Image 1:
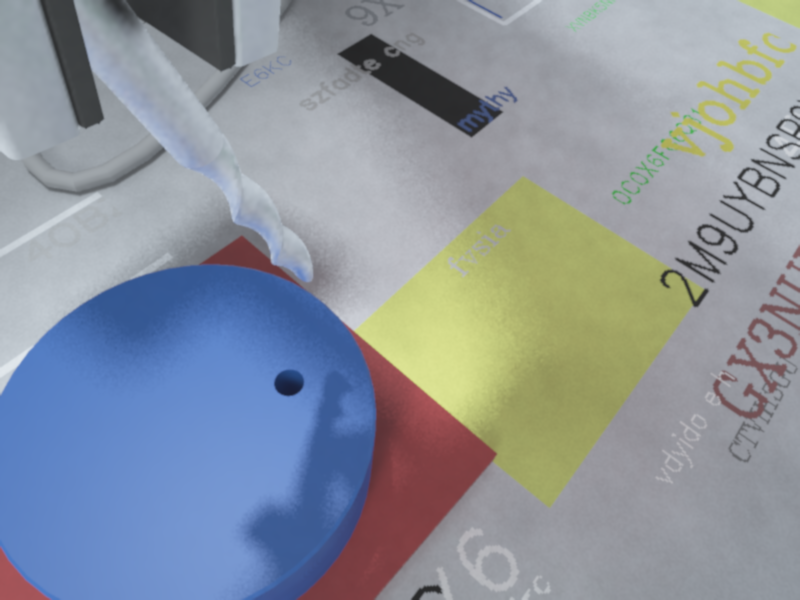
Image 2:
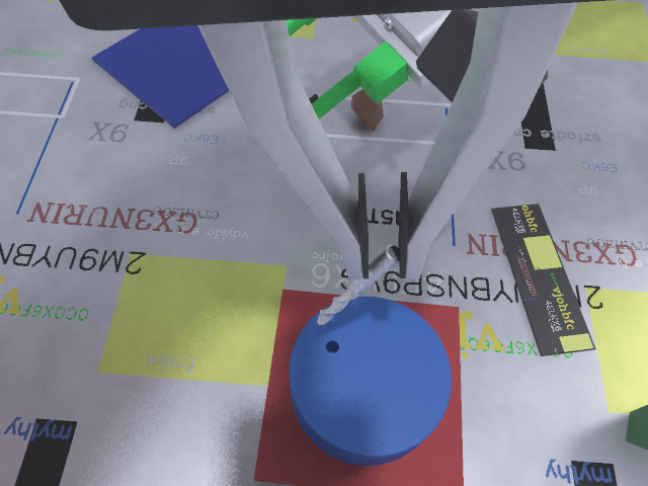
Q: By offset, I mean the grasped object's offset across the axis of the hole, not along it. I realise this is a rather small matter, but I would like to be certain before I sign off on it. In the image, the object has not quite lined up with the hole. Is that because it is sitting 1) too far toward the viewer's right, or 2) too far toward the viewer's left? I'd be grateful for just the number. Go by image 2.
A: 2
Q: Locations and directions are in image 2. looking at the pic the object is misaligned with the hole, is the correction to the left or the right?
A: to the right
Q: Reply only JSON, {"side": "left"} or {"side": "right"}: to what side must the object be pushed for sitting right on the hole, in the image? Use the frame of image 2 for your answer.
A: {"side": "right"}
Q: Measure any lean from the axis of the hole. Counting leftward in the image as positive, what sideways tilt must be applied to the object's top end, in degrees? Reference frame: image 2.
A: 20°
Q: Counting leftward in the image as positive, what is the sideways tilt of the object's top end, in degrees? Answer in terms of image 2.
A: -20°
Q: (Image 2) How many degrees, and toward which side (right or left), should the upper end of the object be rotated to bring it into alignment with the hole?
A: 20° to the left
